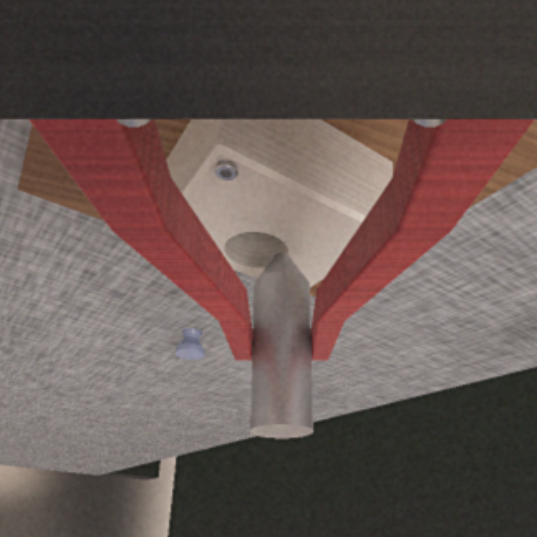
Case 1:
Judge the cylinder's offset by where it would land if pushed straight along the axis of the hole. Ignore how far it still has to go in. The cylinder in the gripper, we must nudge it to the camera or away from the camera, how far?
Away from the camera, 3 mm.

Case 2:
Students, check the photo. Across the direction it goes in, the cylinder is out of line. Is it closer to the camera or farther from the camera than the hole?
Closer

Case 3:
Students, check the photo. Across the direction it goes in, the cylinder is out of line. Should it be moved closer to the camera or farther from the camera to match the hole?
Farther

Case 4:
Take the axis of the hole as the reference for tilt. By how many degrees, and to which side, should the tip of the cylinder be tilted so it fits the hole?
2° to the right

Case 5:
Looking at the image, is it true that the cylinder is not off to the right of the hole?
No

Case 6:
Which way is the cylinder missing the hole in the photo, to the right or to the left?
It's missing it to the right.
